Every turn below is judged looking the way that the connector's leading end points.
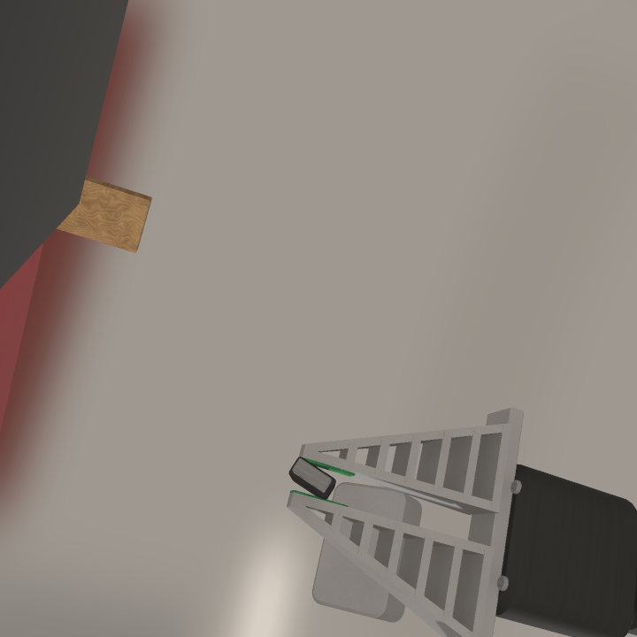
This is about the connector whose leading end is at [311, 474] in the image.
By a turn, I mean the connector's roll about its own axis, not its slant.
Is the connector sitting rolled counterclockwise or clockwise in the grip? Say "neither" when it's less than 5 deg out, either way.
Counterclockwise
